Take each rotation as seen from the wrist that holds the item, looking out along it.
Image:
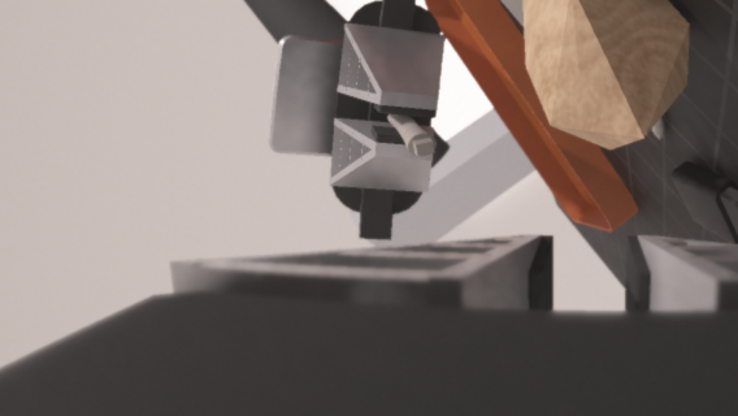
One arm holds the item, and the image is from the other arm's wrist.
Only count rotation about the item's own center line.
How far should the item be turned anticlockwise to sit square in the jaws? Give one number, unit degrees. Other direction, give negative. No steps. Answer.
17
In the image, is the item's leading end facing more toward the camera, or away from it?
Toward
